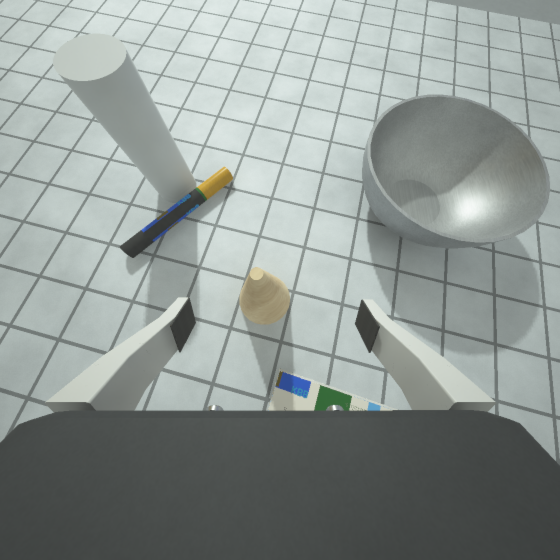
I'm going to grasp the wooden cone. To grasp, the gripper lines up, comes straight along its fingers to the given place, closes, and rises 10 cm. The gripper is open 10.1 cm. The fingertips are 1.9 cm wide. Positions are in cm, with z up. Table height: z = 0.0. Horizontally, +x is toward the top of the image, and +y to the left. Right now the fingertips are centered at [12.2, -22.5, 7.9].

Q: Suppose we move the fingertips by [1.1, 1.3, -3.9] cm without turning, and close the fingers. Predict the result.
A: It's held firmly, and lifts cleanly.

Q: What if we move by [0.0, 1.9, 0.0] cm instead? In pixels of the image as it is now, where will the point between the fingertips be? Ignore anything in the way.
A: [245, 311]

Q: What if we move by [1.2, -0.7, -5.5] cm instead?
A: [284, 304]

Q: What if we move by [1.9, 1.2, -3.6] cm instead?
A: [261, 292]
